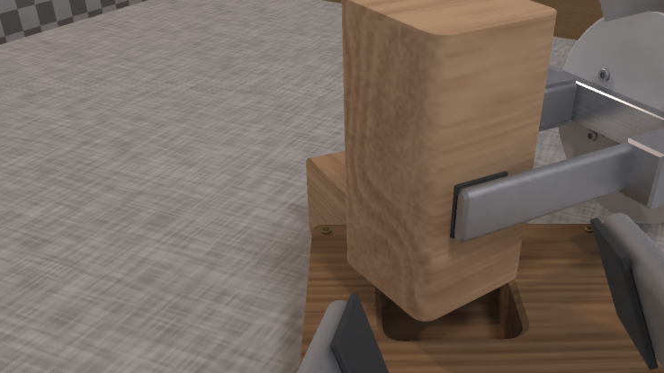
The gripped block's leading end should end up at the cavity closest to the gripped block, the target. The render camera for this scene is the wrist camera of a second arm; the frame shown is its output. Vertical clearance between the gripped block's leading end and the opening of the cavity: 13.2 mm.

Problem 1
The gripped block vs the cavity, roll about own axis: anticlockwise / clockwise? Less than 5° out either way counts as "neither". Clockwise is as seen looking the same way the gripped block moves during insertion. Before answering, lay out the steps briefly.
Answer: Across its tip, its midline runs from (379, 290) to (478, 245)
Matched to the cavity, that would run from (366, 267) to (495, 265)
So it's rolled about 34° anticlockwise
Answer: anticlockwise
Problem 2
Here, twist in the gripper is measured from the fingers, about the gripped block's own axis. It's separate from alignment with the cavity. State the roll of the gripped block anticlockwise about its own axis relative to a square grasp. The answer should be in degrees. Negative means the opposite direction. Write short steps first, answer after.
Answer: Across its tip, its midline runs from (379, 290) to (478, 245)
Square in the fingers, that would run from (376, 287) to (482, 247)
So it's rolled about 5° anticlockwise
Answer: 5
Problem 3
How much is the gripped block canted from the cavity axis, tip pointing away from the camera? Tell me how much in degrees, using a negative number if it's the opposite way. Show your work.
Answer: Tip at (431, 266)
50 mm back along its center line: (440, 130)
If it were straight, that would be at (441, 129)
The difference has a component of 1.1 px nearer to the camera
At about 1.36 px/mm, that's 1.1 / 1.36 = 0.8 mm
Its tail end leans asin(0.8 / 50) = 1° that way, so its tip points further from the camera
Answer: 1
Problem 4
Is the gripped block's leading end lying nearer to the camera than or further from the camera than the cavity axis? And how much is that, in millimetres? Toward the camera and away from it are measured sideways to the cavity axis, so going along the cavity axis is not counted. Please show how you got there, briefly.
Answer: Tip at (431, 266), cavity at (447, 291)
Gap along the axis ≈ 13.2 mm
Pushed straight in, it lands at (429, 297)
Its miss has a component of 7.0 px nearer to the camera
Scale that way ≈ 1.73 px/mm
Offset = 7.0 / 1.73 = 4.0 mm
Answer: 4.0 mm nearer
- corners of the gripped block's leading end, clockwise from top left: (341, 258), (439, 218), (523, 275), (422, 326)
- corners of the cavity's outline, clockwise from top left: (378, 254), (501, 253), (527, 334), (383, 337)
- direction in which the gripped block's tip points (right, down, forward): [-0.05, 0.83, 0.56]
